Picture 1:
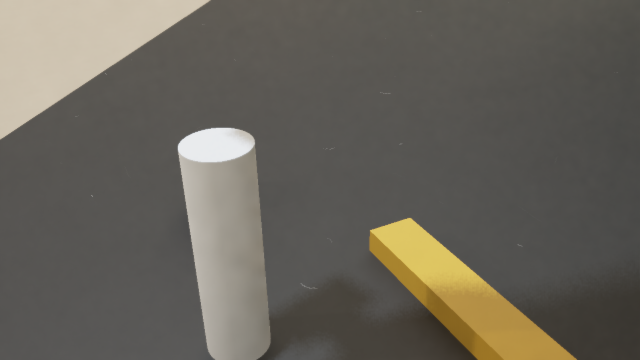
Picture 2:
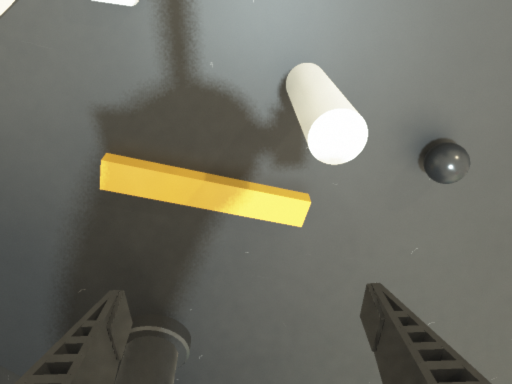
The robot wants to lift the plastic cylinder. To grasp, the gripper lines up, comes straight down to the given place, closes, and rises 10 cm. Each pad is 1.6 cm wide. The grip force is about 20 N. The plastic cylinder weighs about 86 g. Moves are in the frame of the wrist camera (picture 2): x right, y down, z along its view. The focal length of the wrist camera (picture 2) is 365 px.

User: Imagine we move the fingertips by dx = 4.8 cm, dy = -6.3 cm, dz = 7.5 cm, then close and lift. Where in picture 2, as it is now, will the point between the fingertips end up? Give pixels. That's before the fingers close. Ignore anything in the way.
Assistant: (338, 144)

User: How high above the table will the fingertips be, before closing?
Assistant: 11.8 cm

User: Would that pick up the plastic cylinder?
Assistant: No.

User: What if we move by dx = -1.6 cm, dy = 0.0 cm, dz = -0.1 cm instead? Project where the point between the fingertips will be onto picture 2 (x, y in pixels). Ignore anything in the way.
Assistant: (199, 304)

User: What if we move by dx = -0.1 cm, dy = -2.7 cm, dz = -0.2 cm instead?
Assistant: (244, 224)
